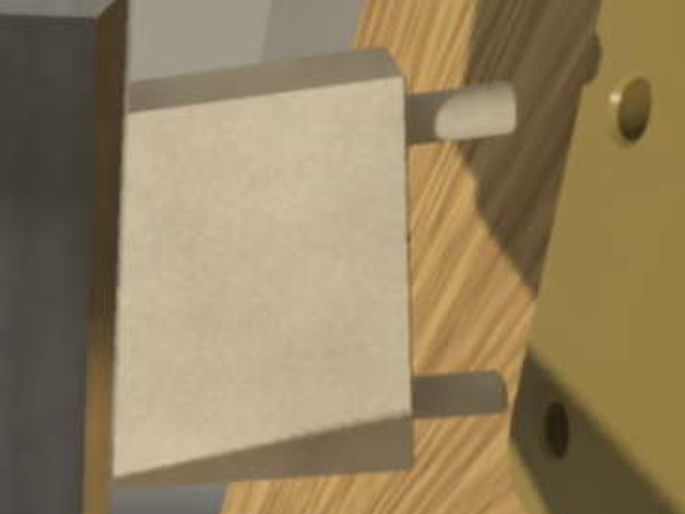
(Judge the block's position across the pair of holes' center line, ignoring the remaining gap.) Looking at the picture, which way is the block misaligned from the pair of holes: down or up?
Up
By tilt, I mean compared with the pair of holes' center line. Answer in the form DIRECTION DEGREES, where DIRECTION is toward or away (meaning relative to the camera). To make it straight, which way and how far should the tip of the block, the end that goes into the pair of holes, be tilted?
away 8
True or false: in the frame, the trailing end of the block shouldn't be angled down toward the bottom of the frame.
True
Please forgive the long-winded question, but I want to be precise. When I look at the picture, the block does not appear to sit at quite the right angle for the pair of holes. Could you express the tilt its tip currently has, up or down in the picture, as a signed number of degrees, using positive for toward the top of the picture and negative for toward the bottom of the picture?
+9°
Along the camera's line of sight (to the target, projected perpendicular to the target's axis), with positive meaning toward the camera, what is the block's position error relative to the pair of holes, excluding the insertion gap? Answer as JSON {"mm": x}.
{"mm": -5}
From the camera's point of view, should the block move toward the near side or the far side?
Toward the near side.
